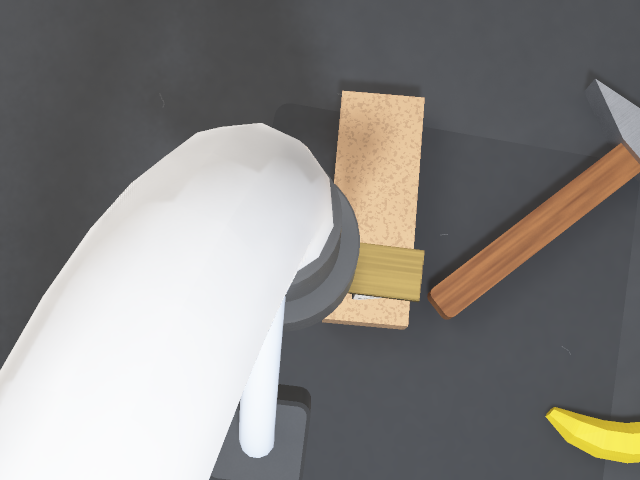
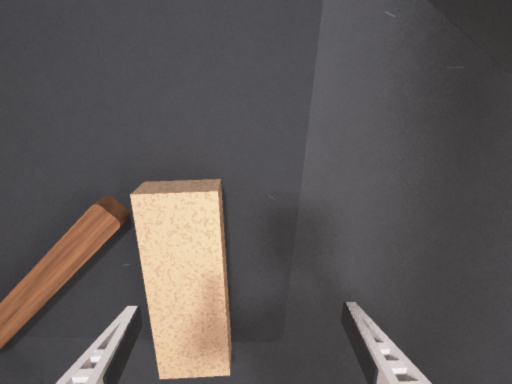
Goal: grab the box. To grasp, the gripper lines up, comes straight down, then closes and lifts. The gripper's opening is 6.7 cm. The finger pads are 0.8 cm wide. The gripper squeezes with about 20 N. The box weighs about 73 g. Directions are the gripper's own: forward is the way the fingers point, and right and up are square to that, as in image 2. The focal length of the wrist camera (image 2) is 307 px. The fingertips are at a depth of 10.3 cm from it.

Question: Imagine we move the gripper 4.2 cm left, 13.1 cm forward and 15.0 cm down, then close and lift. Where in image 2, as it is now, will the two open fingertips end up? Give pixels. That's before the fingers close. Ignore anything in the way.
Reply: (157, 355) and (233, 353)

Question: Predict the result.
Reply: It's held firmly, and lifts cleanly.
